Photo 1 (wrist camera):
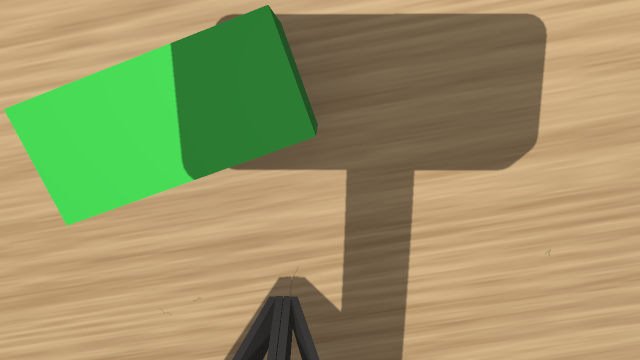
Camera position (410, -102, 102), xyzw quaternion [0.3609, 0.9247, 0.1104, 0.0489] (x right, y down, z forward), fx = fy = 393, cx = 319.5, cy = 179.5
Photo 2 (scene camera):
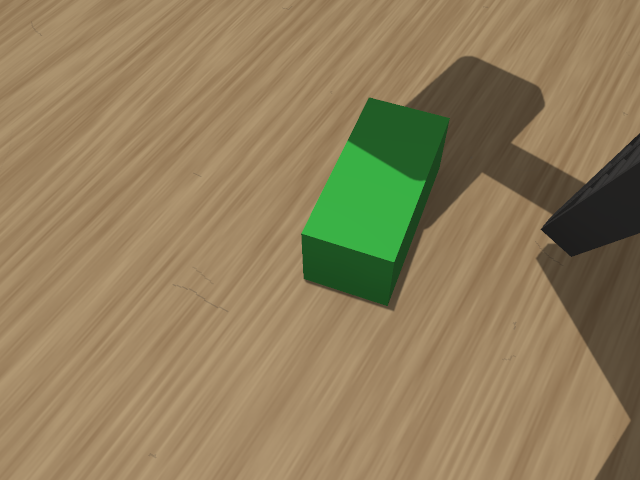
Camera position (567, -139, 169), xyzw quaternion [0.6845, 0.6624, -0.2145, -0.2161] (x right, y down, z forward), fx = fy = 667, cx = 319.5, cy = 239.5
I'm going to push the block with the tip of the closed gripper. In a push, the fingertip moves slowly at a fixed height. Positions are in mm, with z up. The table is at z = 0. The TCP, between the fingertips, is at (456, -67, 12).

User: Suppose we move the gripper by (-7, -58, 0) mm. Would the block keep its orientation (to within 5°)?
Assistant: No

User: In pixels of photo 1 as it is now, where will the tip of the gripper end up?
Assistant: (133, 127)

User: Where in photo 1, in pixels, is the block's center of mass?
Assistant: (180, 118)
